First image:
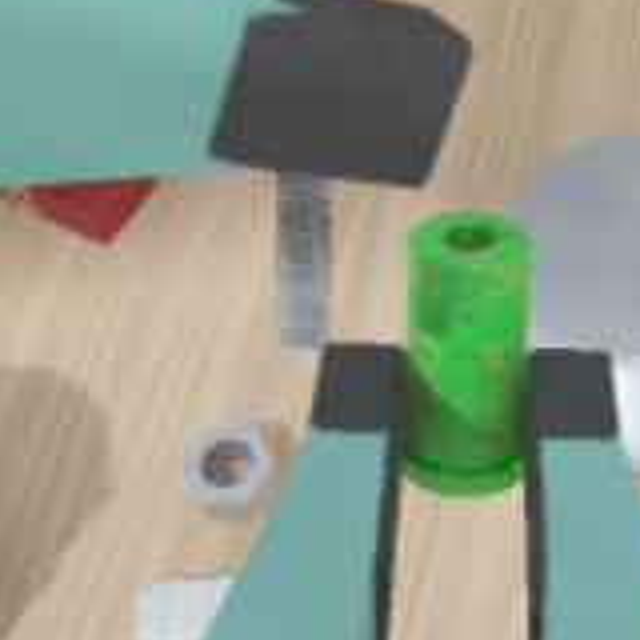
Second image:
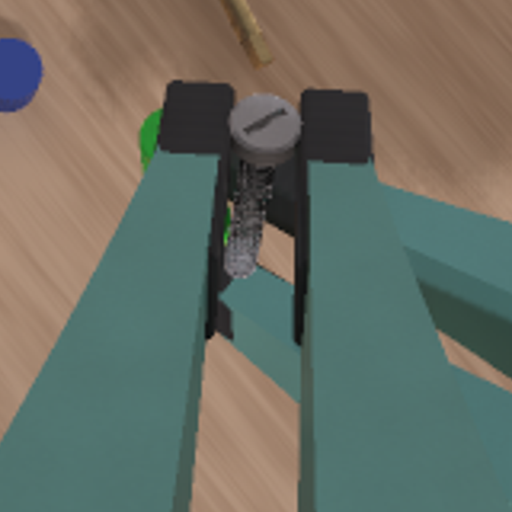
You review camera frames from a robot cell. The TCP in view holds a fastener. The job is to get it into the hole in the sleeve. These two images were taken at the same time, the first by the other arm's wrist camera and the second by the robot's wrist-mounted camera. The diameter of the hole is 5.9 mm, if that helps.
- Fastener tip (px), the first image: (303, 338)
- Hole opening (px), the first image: (469, 238)
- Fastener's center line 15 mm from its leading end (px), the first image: (304, 203)
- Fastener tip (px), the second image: (239, 264)
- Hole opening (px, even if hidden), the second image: (178, 134)
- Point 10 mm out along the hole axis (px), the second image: (175, 98)
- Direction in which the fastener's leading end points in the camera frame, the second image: [-0.08, 0.67, 0.74]
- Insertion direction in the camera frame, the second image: [0.03, 0.69, 0.73]
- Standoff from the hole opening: 1.3 mm
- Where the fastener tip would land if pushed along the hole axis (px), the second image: (239, 269)
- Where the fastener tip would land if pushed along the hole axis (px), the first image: (303, 350)

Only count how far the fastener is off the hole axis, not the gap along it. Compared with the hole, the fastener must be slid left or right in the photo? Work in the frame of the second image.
Left

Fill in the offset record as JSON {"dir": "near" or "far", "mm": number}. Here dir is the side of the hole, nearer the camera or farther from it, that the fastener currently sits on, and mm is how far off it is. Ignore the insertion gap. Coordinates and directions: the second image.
{"dir": "near", "mm": 25.8}

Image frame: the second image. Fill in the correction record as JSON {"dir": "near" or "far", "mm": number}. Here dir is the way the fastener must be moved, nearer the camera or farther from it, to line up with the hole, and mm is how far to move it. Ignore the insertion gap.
{"dir": "far", "mm": 25.8}

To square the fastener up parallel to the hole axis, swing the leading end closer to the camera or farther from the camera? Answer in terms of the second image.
Closer

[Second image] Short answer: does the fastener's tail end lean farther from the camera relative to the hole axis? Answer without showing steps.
No

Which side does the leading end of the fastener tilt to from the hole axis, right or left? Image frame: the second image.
Left

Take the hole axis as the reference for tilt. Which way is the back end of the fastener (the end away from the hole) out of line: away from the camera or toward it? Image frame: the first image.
Toward it

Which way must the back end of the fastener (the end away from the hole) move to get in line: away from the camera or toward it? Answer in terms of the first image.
Away from the camera

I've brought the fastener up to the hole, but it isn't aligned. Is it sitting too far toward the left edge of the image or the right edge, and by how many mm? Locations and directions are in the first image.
The left edge, 16.4 mm

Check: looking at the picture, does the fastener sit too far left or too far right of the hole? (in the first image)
Too far left
